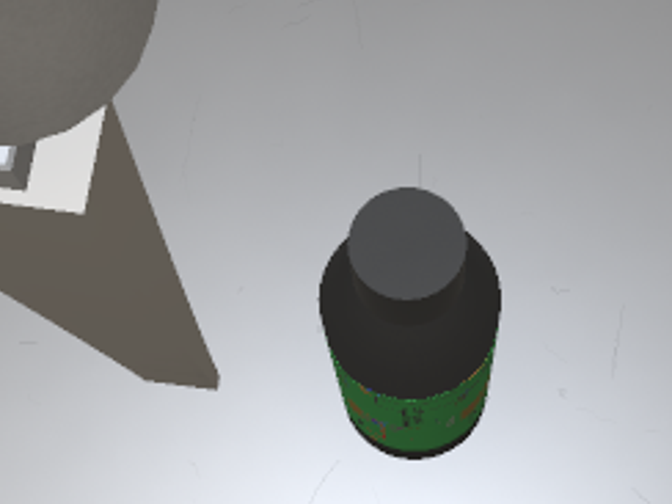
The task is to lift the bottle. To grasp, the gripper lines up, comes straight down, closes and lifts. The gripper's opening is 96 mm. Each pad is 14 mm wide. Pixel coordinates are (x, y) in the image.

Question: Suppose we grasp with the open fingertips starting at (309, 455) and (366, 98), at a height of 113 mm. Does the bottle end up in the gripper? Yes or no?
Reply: No
